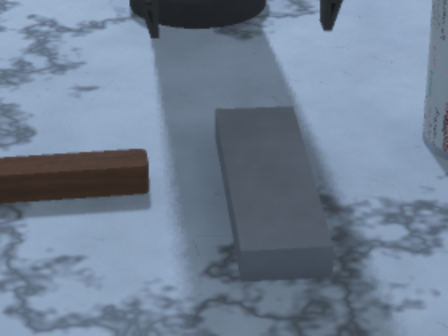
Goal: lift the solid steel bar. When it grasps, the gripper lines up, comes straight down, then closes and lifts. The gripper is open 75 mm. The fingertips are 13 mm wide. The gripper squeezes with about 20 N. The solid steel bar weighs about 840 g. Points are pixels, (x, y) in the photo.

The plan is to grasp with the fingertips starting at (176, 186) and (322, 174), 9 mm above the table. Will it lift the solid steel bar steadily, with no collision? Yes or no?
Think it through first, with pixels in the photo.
Way in: clear.
The fingers overlap it by 8 mm from their tips.
Width at the pads: 42 mm
Once gripped, the pads press on it head-on.
Weight: about 840 g
Center of mass: (269, 187), 7 mm horizontally from the middle of where it's gripped
The pads can hold that.
Answer: Yes
